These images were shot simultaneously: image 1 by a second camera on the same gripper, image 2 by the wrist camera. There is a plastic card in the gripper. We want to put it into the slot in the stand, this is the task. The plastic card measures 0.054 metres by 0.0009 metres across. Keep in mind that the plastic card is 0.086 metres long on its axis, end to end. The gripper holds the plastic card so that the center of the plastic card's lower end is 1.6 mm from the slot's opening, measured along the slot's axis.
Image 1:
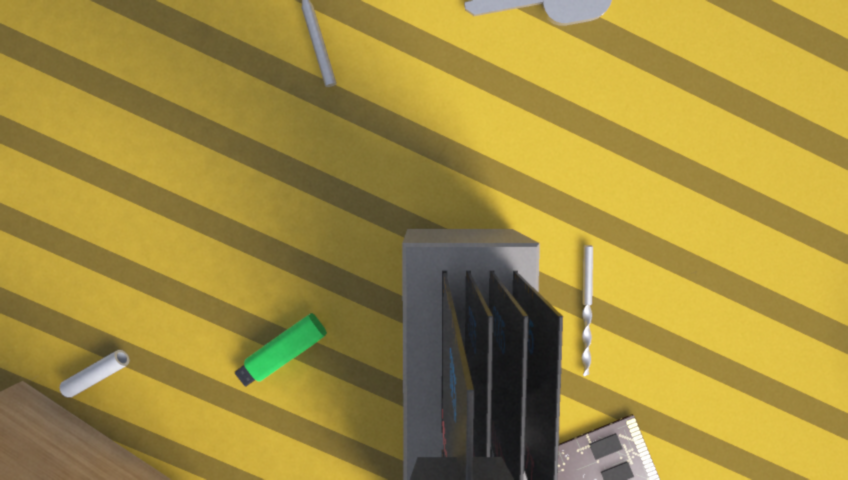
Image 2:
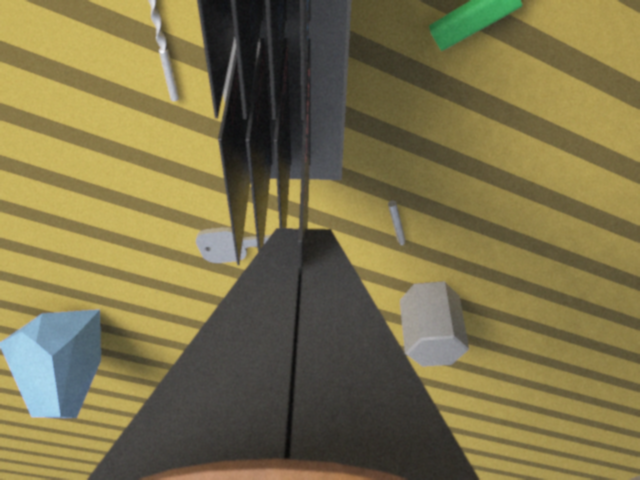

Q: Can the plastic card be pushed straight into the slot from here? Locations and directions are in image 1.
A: Yes. It's lined up and straight, so slide it straight in.
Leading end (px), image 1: (444, 355)
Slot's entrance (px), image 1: (444, 353)
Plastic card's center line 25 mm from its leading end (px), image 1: (448, 388)
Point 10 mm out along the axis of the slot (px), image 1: (445, 364)
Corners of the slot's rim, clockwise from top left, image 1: (442, 272), (447, 272), (446, 430), (441, 430)
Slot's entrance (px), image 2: (308, 108)
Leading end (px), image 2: (308, 110)
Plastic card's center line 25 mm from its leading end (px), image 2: (306, 156)
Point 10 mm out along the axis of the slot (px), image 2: (307, 125)
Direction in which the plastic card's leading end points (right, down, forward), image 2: [0.01, -0.75, 0.66]
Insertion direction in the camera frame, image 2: [0.01, -0.75, 0.66]
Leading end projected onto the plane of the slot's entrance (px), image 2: (308, 108)
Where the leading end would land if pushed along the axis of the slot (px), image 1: (444, 353)
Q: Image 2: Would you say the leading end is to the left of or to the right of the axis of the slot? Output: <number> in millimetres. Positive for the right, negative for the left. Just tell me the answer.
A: 0
